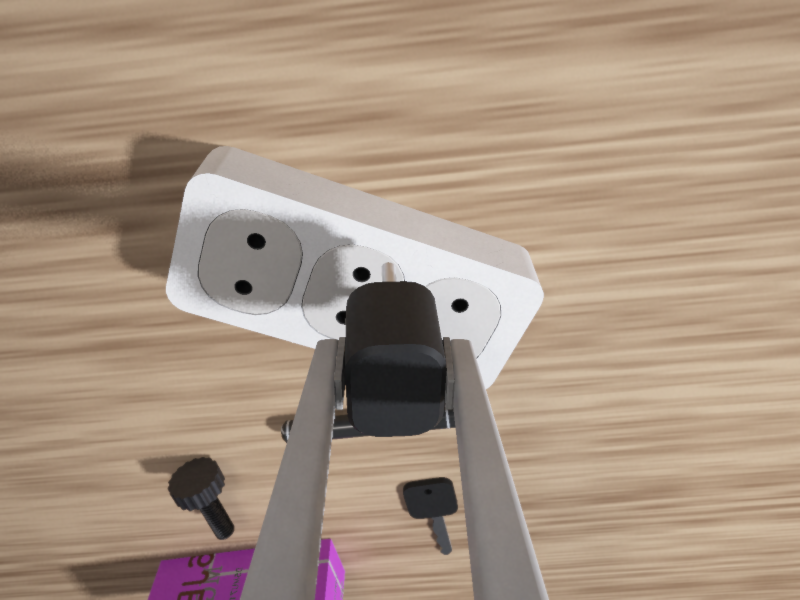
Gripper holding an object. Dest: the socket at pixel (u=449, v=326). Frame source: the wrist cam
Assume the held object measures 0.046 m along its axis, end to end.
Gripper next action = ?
Swing the object's rear end 3 degrees left and 3 degrees towards the camera, pivoting on its tip. Turn it 20 degrees clockwise, as seen from its rear end. Move the object 20 mm right and 24 mm away from the camera. Then guide it straight in.
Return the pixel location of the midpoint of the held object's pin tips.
(388, 291)
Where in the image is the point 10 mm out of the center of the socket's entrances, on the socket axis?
(451, 343)
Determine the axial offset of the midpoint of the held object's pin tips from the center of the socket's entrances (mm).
12 mm
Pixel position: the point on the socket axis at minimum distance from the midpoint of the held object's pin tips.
(451, 347)
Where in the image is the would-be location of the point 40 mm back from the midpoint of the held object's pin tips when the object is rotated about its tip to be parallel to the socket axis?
(387, 373)
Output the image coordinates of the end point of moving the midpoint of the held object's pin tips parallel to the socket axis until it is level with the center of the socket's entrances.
(388, 271)
